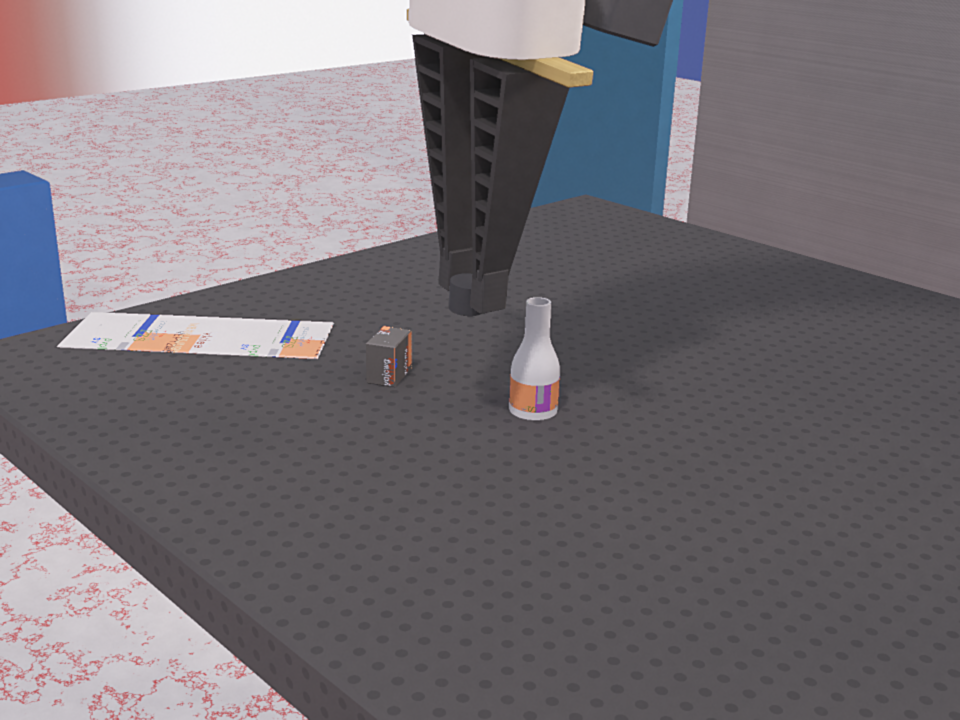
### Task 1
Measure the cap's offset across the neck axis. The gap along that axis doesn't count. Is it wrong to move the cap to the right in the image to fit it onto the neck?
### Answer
No
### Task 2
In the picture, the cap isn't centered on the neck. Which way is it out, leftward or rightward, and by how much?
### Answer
Leftward, 35 mm
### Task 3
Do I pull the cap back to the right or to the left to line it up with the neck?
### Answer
right
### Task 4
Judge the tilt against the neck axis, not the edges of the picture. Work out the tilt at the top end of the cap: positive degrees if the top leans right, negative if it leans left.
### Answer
+3°
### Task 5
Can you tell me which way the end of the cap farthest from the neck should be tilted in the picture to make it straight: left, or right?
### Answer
Left
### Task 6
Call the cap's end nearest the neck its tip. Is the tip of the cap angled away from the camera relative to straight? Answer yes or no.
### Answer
yes
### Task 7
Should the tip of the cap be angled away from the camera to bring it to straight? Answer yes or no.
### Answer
no
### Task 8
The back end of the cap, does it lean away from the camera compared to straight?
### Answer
No
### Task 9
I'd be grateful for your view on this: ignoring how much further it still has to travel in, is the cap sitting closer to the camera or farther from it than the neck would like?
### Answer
closer
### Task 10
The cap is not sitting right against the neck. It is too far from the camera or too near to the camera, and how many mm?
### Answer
Too near to the camera, by 25 mm.
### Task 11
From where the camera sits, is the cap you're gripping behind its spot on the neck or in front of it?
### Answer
In front
